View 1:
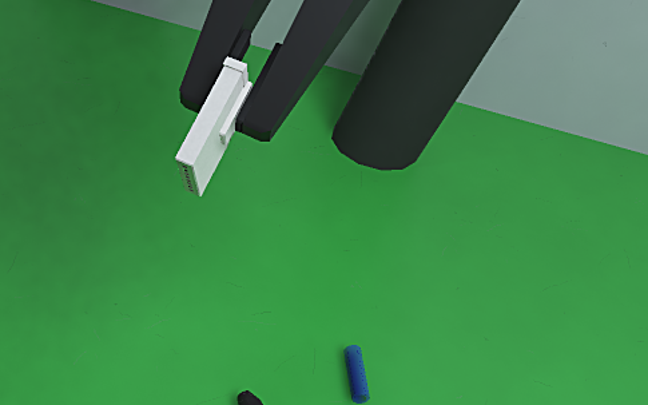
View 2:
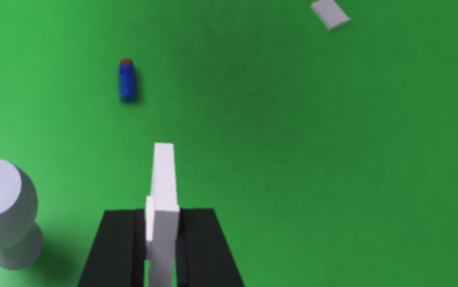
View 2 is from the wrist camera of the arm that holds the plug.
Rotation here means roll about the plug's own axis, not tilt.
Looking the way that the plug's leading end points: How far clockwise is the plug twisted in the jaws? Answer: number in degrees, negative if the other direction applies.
5
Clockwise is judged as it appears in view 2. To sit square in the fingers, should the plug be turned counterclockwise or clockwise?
counterclockwise
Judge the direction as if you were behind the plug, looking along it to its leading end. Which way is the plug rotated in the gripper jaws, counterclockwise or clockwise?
clockwise
